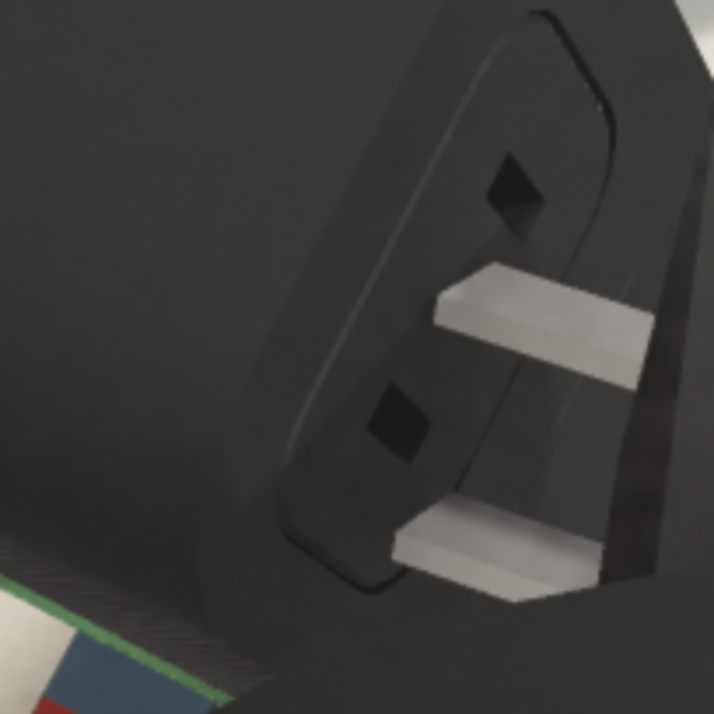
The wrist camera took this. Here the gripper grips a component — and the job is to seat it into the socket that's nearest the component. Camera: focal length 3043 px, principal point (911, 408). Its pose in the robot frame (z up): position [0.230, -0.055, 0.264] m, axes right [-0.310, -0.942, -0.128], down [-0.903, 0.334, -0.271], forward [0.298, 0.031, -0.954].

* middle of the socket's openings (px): (458, 311)
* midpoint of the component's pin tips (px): (436, 408)
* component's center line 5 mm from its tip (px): (527, 439)
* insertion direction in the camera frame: [-0.90, -0.38, 0.23]
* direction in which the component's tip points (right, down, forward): [-0.93, -0.30, 0.21]
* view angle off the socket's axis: 68 deg
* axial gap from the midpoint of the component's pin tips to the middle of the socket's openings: 1 mm
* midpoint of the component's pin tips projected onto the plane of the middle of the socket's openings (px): (423, 402)
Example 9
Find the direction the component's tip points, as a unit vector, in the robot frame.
[0.62, 0.78, 0.00]
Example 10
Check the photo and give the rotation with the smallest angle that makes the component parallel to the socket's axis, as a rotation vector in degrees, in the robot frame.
[0, 0, -5]
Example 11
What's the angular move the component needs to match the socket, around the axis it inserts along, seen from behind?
34 degrees clockwise
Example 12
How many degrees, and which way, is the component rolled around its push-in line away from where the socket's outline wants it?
34° counterclockwise.
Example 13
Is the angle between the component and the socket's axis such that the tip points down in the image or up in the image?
down
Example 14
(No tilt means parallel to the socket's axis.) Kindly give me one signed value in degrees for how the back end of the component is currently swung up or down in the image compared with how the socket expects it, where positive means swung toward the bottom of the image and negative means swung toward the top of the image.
-5°
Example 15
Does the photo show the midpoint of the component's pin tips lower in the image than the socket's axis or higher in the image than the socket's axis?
lower
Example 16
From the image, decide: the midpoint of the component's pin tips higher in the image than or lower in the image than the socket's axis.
lower
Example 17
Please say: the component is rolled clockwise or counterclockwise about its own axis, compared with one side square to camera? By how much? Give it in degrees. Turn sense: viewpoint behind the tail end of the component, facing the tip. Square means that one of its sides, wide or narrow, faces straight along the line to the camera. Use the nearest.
counterclockwise, 24 deg
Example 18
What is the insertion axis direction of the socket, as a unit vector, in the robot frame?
[0.69, 0.73, 0.00]
